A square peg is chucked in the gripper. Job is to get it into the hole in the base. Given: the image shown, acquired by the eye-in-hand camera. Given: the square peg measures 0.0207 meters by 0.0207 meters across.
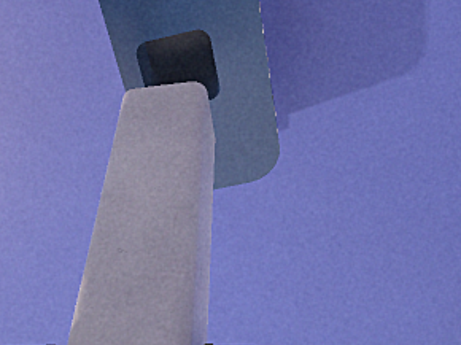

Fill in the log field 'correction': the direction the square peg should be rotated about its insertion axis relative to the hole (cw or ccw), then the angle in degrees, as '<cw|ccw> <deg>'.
ccw 3
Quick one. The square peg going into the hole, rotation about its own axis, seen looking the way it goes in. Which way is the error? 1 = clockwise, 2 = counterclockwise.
1
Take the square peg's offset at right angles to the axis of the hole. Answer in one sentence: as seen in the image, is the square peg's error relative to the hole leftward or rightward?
Its error is leftward.
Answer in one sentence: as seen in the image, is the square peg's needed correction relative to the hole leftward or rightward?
Its needed correction is rightward.
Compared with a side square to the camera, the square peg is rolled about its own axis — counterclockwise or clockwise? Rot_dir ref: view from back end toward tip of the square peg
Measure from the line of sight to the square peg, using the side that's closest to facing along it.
Counterclockwise
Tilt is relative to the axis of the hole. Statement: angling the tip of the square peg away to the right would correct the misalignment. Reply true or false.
false
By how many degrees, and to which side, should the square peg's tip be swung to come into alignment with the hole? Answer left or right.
5 degrees, left
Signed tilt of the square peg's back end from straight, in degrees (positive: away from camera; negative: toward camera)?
+11°
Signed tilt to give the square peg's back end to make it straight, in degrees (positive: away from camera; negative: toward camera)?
-11°
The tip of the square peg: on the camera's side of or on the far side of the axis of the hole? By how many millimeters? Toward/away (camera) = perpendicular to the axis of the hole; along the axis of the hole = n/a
Far side, 2 mm
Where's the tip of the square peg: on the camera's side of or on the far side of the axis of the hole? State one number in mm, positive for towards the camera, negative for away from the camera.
-2
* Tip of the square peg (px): (170, 120)
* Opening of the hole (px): (178, 71)
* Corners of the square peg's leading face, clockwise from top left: (119, 90), (205, 80), (216, 148), (139, 156)
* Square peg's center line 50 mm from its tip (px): (149, 279)
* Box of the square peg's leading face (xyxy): [119, 80, 216, 156]
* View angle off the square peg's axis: 37°
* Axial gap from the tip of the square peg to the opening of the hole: 26 mm
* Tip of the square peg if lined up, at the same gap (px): (180, 111)
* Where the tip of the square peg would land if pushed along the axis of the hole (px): (169, 80)
